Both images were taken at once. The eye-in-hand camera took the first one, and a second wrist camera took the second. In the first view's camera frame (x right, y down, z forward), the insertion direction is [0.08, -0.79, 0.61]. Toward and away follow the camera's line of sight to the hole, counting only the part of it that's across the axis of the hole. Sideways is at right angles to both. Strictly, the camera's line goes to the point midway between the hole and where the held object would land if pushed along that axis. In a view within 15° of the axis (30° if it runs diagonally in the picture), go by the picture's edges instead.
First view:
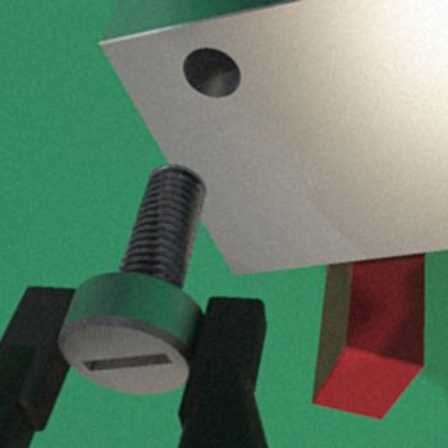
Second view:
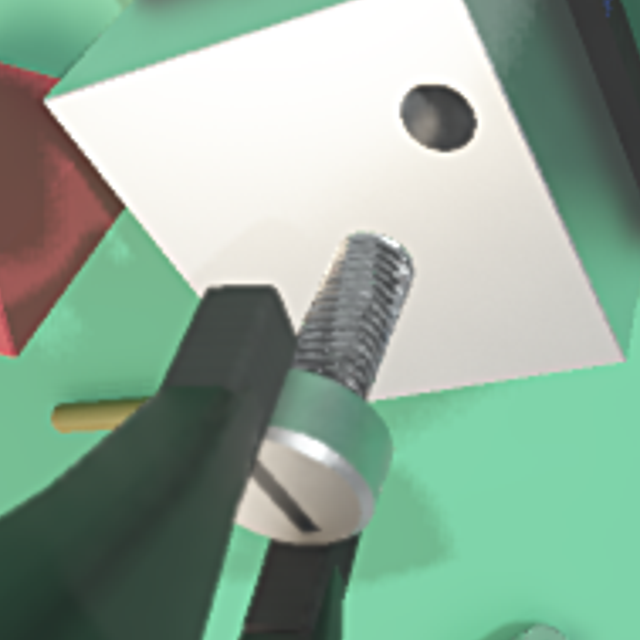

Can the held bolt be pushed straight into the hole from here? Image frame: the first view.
Yes. It's lined up and straight, so guide it straight in.
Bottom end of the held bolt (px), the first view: (178, 185)
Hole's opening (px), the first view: (212, 73)
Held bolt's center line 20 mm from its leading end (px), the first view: (151, 276)
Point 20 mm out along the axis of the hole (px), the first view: (191, 140)
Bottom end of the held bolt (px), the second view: (376, 261)
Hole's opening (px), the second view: (438, 118)
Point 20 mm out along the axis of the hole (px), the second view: (400, 204)
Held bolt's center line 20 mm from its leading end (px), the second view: (325, 381)
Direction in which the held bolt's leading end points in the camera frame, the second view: [0.16, -0.74, 0.65]
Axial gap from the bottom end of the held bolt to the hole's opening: 31.4 mm
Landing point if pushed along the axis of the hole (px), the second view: (438, 119)
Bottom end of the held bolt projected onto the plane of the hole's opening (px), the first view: (212, 73)
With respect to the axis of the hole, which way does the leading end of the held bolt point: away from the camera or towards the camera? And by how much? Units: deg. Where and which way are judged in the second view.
0°
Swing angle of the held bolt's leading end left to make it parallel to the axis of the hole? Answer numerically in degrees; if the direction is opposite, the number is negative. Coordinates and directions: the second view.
0
